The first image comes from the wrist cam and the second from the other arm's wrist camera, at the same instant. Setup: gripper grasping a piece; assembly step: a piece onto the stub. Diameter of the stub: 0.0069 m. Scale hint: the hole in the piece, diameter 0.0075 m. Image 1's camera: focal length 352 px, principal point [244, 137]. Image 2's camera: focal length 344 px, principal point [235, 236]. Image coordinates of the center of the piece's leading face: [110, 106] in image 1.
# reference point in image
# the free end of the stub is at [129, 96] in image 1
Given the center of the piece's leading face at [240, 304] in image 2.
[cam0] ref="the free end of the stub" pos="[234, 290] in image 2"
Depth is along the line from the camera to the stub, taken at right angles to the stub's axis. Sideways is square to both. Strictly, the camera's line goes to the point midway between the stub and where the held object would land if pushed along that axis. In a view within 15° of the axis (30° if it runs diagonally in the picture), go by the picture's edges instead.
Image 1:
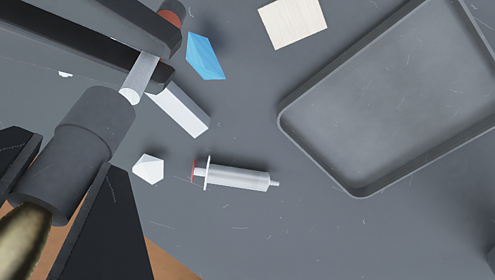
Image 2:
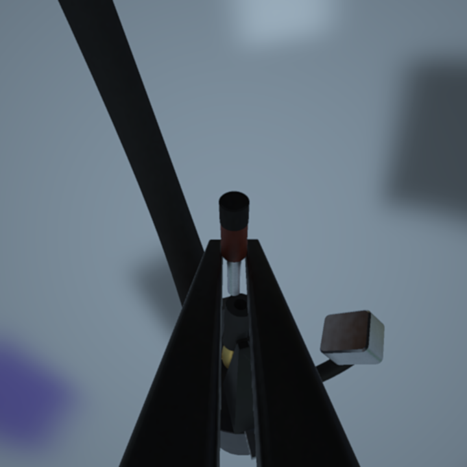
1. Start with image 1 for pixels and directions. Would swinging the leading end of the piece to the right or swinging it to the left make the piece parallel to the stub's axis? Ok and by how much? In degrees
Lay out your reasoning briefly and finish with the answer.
Leading end at [110, 106]
30 mm back along its center line: [53, 188]
If it were straight, that would be at [65, 186]
The difference has a component of 10.1 px to the left
At about 4.5 px/mm, that's 10.1 / 4.5 = 2.2 mm
Its tail end leans asin(2.2 / 30) = 4° that way, so its leading end points to the right
So: 4° left
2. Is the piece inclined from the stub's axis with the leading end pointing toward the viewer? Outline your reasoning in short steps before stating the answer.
If it were straight, the piece would be seen about 46° from end-on
It's seen about 54° from end-on
Its tail end leans 54 - 46 = 8° away from the viewer, so its leading end points toward the viewer
So: Yes
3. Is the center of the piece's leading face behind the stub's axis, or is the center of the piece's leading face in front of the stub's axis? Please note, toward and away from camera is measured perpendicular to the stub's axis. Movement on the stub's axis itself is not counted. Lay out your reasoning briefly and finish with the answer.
Image 1: leading end at [110, 106], stub at [129, 96]
Image 2: leading end at [240, 304], stub at [234, 290]
Let g be the gap along the axis, d the offset away from image 1's camera, and s the offset to the right in image 1
s ≈ -3.5 mm
In image 1 it looks 5.0 mm out along the axis: 0.69 g + 0.72 d + 0.01 s = 5.0
In image 2 it looks 3.4 mm across the axis (right is positive): -0.96 d - 0.29 s = 3.4
Solving: g = 9.9 mm, d = -2.5 mm
So: In front
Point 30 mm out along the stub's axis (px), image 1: [92, 166]
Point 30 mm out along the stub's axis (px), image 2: [234, 318]
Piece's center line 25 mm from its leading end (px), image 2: [236, 330]
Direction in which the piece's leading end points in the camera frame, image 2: [0.10, -0.74, -0.66]
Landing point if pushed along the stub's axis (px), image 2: [240, 294]
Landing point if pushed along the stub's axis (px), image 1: [121, 86]
